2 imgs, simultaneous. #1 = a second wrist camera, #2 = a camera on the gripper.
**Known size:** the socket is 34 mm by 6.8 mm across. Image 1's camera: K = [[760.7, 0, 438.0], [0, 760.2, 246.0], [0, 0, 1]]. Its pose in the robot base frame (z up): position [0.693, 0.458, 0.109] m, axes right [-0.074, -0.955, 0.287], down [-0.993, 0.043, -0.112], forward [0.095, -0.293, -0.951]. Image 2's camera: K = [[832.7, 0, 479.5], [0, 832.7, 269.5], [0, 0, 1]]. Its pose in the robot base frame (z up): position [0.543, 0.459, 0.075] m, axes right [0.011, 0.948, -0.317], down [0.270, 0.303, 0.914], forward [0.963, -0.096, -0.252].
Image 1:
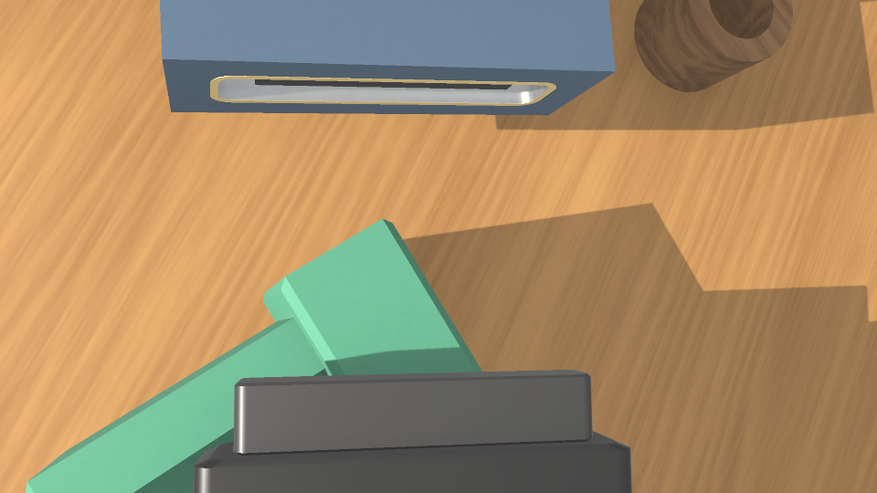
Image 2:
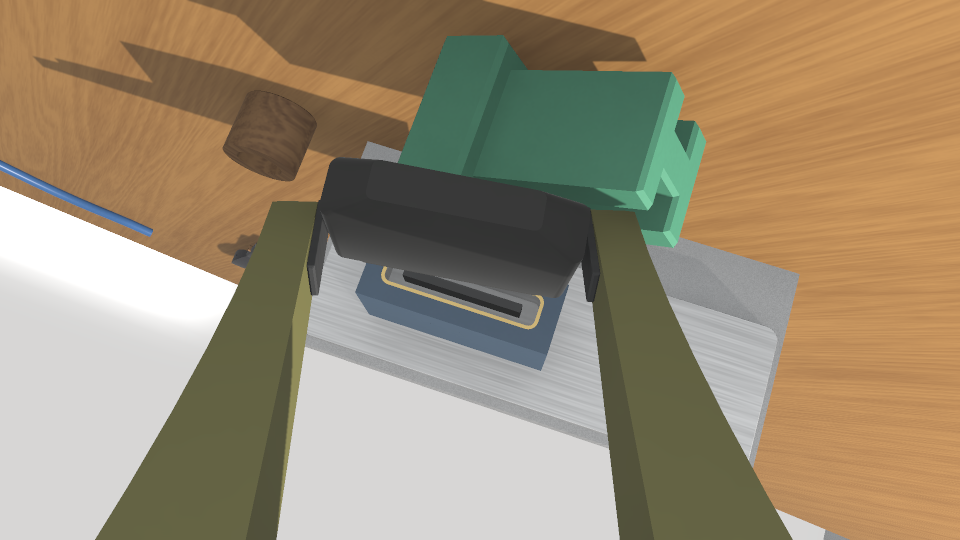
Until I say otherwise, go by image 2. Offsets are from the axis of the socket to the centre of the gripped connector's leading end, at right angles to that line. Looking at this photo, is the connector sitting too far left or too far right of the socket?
It's sitting too far left.
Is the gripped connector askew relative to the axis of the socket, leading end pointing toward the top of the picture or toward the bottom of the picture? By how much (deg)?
Down, 1°
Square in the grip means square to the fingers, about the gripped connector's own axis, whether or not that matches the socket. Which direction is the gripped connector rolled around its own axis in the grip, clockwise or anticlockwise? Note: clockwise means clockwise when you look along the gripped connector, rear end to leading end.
Clockwise
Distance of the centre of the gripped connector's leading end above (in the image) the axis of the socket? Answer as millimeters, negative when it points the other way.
-3
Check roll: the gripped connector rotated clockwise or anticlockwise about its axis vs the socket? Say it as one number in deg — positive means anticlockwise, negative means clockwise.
+8
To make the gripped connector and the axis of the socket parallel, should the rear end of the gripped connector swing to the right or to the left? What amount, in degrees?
Left, 4°
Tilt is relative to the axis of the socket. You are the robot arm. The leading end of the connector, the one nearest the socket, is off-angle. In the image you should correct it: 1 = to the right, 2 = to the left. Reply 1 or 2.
1
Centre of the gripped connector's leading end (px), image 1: (416, 375)
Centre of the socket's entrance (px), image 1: (389, 92)
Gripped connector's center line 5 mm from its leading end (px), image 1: (416, 428)
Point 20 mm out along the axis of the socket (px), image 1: (403, 285)
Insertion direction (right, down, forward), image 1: [-0.07, -0.99, 0.09]
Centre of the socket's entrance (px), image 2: (462, 288)
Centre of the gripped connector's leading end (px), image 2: (452, 262)
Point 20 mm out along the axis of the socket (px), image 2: (458, 262)
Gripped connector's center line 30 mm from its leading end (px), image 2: (456, 204)
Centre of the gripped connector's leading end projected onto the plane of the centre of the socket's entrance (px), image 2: (458, 300)
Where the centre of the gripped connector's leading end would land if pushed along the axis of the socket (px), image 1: (395, 84)
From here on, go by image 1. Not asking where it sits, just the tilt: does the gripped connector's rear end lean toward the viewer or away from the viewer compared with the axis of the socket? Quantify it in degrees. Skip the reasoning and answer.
Away, 1°
